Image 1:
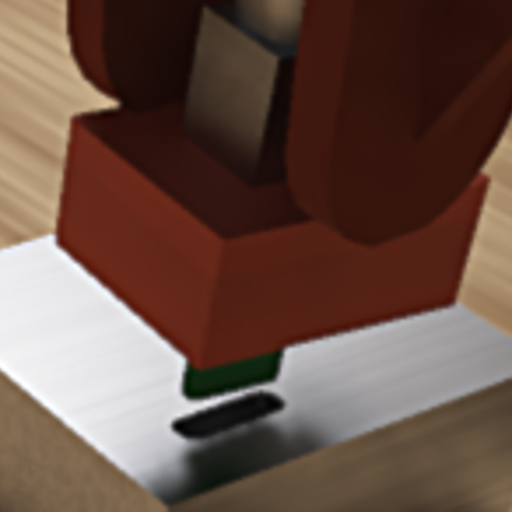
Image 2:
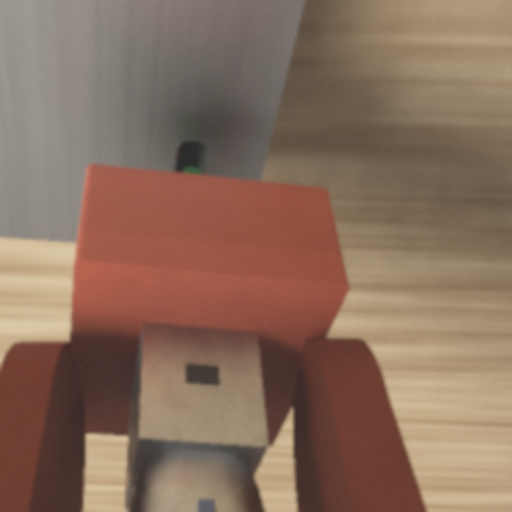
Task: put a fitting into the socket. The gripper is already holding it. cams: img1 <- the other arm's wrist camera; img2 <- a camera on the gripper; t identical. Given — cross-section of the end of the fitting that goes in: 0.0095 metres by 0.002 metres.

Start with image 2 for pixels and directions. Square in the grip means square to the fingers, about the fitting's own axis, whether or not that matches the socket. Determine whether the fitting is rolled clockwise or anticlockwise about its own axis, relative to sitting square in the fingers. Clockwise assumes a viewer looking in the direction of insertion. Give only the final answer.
clockwise
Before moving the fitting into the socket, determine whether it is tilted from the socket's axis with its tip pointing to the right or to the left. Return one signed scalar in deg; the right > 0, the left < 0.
-2
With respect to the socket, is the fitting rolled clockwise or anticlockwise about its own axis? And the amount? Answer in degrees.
3 deg clockwise
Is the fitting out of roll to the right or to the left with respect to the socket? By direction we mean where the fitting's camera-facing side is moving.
right
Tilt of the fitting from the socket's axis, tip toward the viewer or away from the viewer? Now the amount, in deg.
3 deg away
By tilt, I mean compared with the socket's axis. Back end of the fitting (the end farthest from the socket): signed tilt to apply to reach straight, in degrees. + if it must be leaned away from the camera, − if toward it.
3°
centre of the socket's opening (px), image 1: [228, 414]
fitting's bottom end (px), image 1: [229, 386]
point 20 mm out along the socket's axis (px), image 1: [260, 196]
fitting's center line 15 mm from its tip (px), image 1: [263, 221]
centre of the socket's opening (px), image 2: [188, 178]
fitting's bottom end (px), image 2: [186, 199]
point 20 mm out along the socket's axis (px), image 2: [184, 333]
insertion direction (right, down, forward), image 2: [0.04, -0.75, 0.67]
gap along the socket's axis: 2.8 mm
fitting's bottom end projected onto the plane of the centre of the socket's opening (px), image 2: [186, 180]
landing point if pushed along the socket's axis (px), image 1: [224, 415]
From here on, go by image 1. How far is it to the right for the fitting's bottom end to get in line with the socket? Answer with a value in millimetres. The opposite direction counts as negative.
+0.3
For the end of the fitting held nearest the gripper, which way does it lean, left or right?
right
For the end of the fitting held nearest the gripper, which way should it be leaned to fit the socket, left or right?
left
